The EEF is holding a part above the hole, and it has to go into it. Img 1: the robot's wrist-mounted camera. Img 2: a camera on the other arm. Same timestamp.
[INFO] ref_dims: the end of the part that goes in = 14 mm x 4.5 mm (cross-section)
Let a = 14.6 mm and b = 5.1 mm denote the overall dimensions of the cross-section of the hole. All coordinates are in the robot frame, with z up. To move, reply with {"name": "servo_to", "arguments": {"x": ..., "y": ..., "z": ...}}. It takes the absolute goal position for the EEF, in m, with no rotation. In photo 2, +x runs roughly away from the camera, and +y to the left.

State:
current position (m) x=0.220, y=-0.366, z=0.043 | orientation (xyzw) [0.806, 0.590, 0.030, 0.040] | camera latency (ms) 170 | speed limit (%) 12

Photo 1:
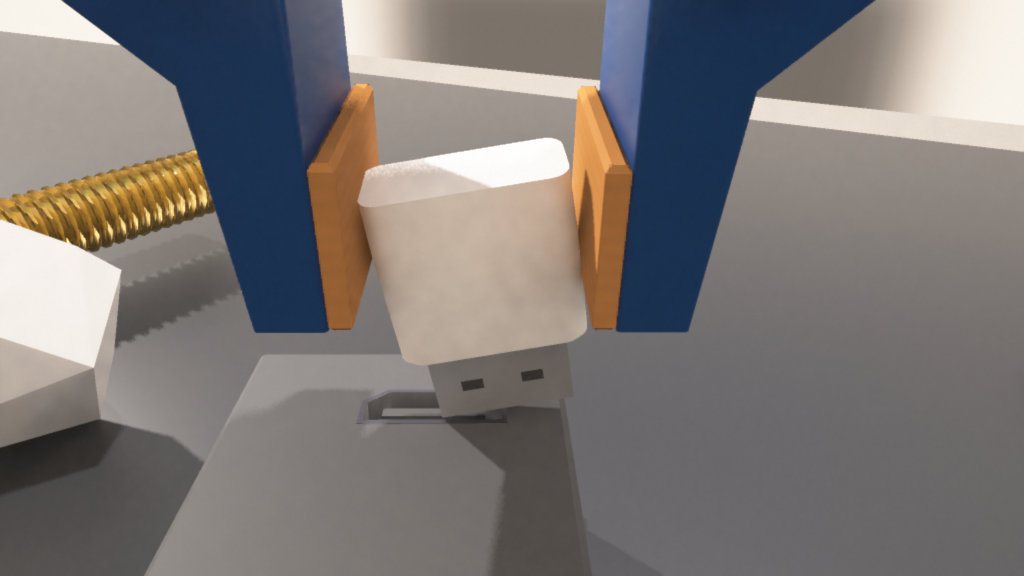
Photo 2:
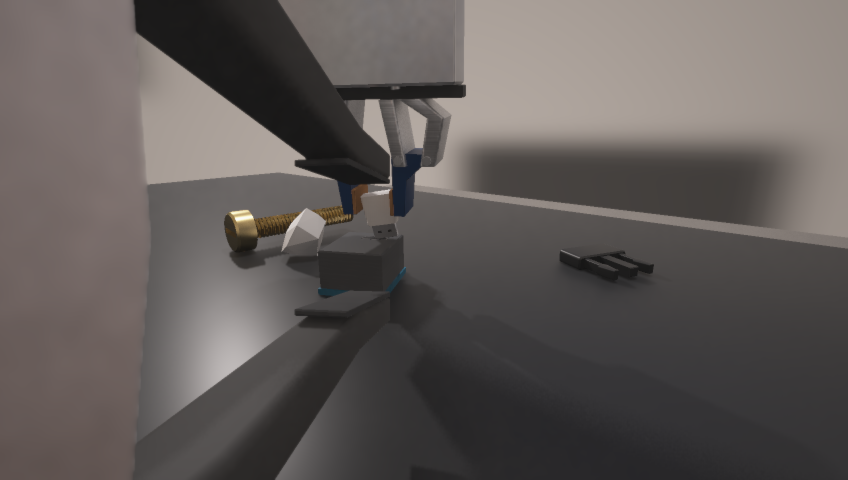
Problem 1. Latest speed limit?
12%
